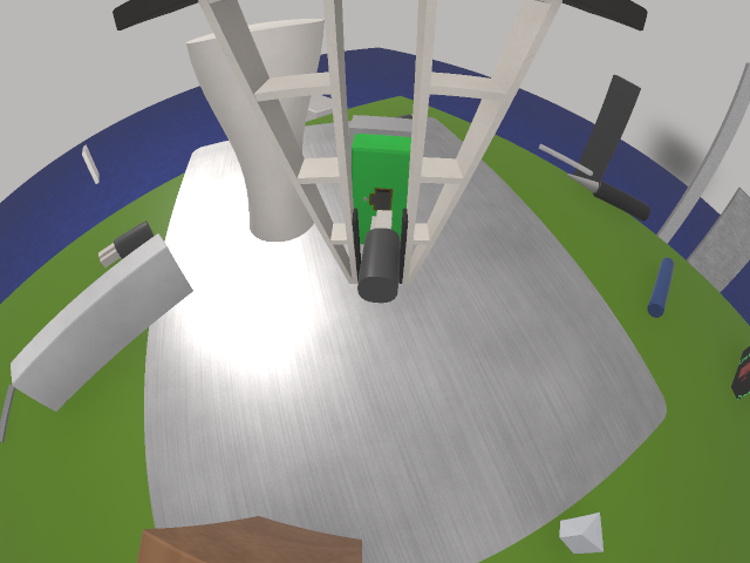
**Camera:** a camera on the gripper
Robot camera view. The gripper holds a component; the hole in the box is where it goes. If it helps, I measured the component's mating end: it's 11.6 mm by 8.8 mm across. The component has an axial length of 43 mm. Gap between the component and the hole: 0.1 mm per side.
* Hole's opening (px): (382, 200)
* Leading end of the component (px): (384, 220)
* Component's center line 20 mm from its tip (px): (381, 248)
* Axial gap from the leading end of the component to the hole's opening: 11 mm
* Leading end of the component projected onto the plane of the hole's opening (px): (385, 205)

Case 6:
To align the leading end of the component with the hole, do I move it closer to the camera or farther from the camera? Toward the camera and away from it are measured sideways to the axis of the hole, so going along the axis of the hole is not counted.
Closer

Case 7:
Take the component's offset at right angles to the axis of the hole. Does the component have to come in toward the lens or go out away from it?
in

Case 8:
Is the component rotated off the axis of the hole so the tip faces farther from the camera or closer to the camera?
Farther

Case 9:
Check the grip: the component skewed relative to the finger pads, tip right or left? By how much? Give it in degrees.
4° right

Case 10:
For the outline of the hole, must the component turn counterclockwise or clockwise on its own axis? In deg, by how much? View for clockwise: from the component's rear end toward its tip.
3° clockwise
